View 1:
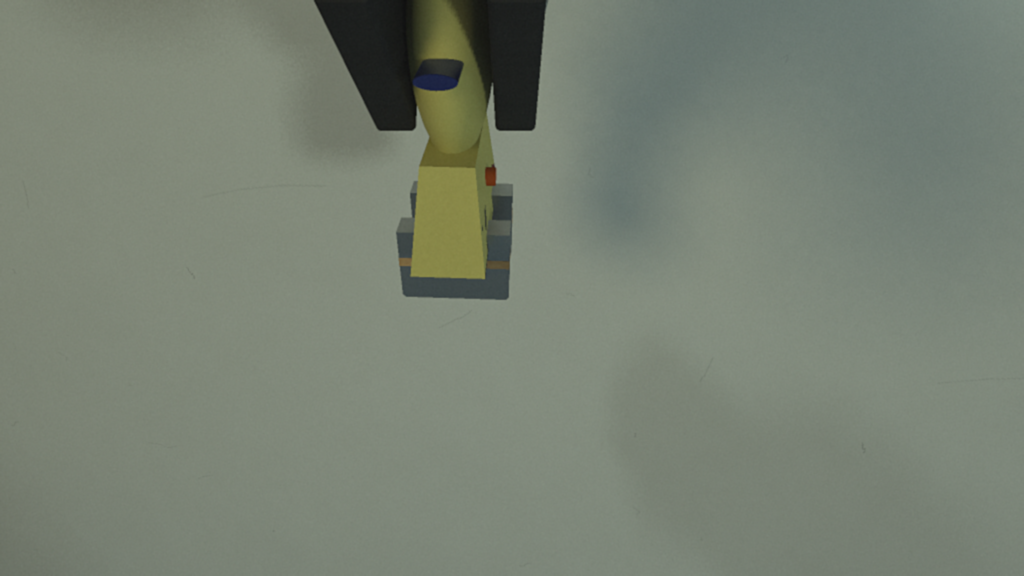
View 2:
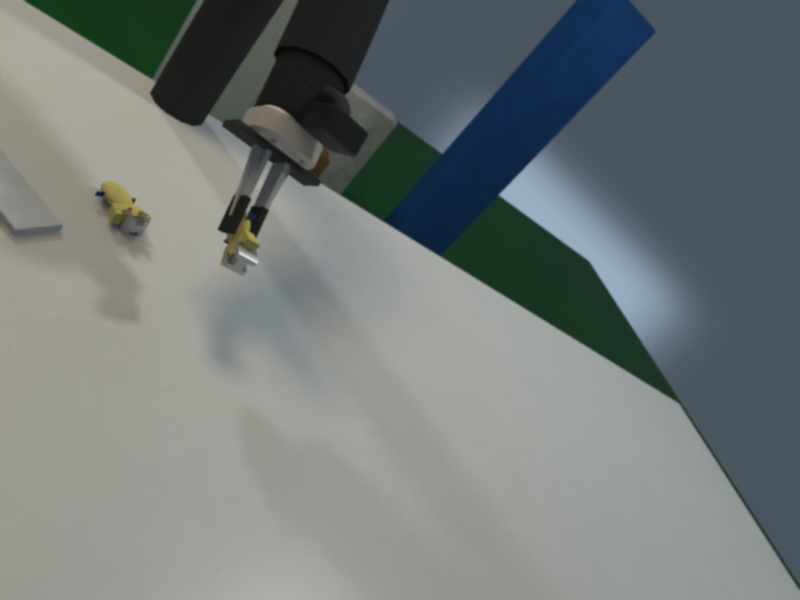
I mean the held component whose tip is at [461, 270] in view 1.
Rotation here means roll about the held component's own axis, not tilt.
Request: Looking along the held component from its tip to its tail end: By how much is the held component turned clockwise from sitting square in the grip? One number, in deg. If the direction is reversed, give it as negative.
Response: -2

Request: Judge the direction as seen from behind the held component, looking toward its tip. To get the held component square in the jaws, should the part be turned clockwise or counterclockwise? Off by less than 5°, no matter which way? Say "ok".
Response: ok

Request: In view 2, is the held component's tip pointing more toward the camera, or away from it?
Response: Toward
